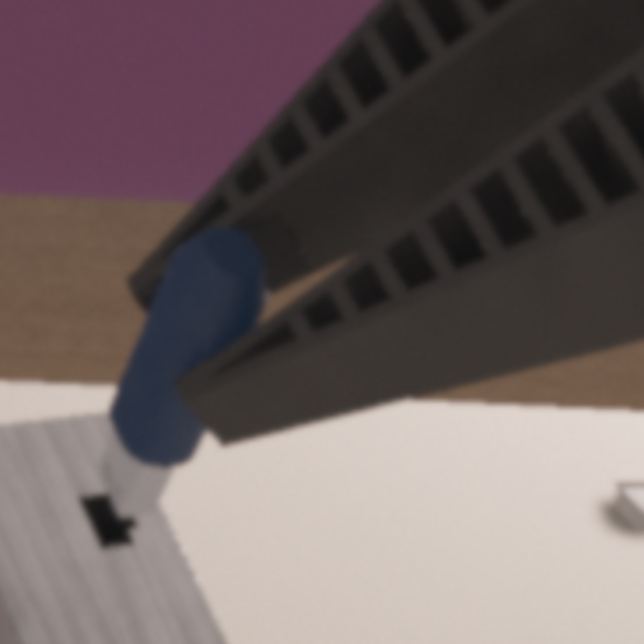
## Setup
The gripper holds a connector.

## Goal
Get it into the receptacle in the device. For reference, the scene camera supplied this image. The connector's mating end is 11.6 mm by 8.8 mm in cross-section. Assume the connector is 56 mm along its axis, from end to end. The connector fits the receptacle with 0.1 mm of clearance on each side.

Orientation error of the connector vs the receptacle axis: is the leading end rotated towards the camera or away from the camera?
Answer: towards

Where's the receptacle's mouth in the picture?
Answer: [106, 520]

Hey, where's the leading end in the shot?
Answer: [125, 490]

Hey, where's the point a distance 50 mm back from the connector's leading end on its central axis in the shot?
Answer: [219, 281]

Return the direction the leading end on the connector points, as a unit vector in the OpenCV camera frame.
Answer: [-0.30, 0.60, 0.74]

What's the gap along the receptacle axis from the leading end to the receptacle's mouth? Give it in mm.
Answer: 10 mm

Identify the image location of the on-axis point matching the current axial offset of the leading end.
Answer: [122, 484]

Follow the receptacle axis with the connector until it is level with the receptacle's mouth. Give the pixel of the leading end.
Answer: [108, 527]

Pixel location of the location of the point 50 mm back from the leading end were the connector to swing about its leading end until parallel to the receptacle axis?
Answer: [216, 291]

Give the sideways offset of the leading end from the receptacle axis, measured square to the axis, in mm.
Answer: 1 mm
